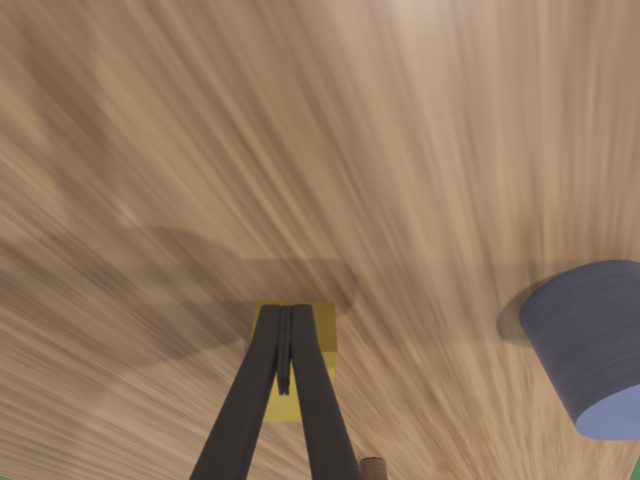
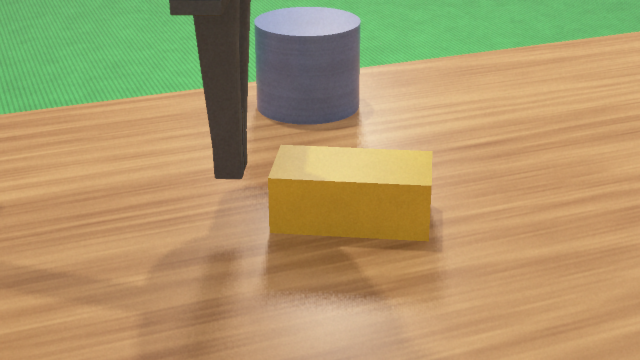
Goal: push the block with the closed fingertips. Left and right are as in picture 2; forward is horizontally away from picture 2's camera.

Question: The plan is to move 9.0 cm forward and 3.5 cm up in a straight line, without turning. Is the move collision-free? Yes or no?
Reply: Yes
